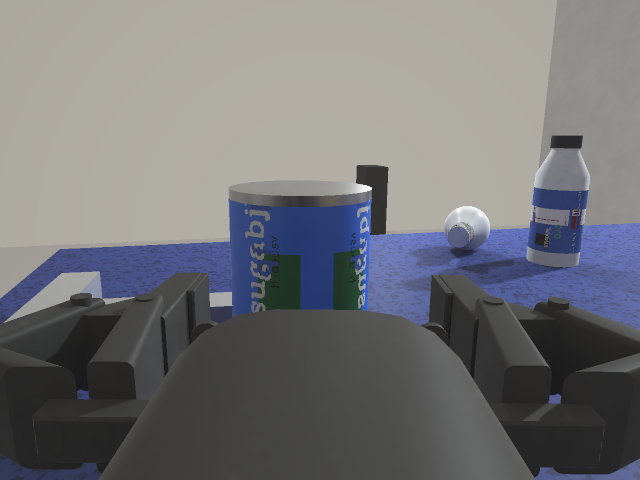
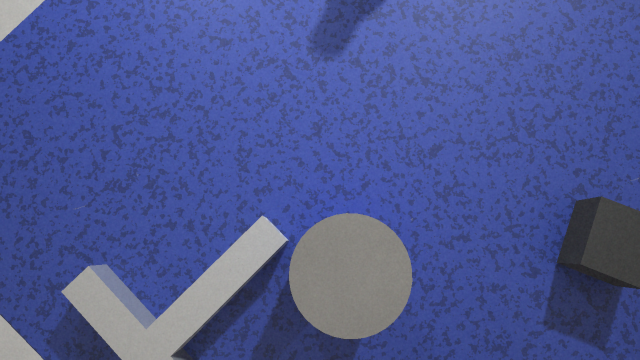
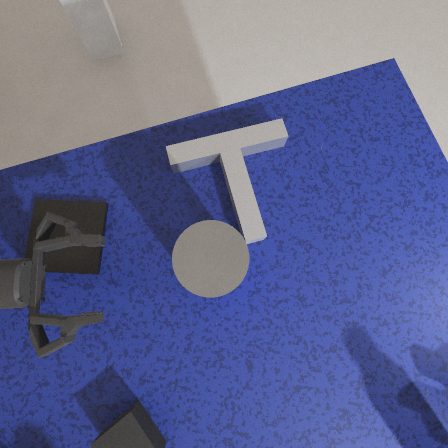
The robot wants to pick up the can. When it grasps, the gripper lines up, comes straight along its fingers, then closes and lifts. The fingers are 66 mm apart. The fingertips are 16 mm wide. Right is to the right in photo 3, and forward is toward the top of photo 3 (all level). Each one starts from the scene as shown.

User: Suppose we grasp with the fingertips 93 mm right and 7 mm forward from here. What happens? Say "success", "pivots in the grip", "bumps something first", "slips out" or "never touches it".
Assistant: bumps something first

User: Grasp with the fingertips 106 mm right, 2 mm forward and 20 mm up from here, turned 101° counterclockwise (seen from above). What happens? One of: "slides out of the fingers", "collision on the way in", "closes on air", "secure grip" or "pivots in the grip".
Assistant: collision on the way in

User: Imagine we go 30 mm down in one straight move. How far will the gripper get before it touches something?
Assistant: All the way
